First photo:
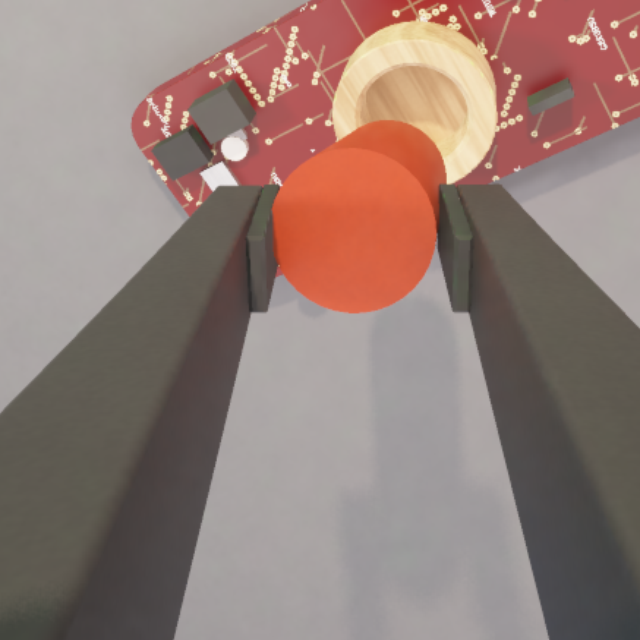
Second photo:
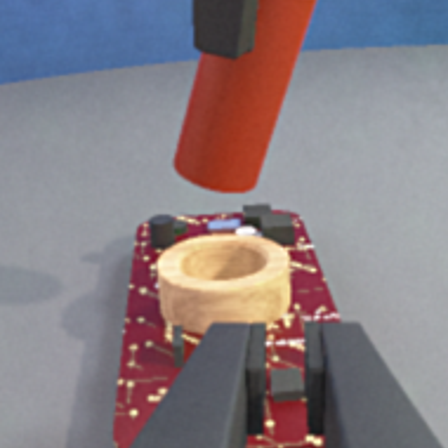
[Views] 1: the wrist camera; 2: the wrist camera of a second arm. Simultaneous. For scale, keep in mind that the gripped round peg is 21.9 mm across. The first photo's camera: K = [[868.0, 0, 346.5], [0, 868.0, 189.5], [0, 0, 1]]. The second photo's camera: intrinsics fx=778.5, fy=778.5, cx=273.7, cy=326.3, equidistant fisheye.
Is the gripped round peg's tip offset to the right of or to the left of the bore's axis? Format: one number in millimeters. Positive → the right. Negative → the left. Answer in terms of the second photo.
-1
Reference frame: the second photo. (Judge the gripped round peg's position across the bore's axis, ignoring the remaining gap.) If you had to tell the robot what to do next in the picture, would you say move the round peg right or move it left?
I'd say move it right.
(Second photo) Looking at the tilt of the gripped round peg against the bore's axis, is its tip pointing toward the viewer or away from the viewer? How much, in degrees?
Away, 9°
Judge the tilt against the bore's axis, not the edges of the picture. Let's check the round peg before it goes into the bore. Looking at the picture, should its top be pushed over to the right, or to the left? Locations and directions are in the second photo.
Left
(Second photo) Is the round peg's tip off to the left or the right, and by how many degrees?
The left, 17°
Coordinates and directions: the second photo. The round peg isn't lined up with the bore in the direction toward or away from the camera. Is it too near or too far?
Too far
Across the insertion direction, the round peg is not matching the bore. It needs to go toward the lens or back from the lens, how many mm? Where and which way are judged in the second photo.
Toward the lens, 4 mm.
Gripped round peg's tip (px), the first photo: (387, 178)
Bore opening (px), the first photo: (413, 119)
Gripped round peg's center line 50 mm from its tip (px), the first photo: (352, 230)
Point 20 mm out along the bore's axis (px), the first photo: (406, 161)
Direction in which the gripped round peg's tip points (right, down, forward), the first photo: [0.14, -0.15, 0.98]
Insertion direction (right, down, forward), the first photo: [0.13, -0.47, 0.87]
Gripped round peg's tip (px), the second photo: (215, 171)
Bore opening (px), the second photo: (222, 259)
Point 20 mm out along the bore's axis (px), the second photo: (218, 186)
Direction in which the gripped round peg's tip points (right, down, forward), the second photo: [-0.28, 0.76, 0.58]
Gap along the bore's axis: 23 mm
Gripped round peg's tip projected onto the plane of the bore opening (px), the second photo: (219, 253)
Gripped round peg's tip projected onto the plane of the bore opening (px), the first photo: (397, 129)
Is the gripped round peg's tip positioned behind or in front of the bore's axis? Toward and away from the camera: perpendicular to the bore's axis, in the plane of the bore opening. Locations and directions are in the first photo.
Behind
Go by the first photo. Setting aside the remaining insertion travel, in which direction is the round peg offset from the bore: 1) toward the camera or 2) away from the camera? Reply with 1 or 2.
2
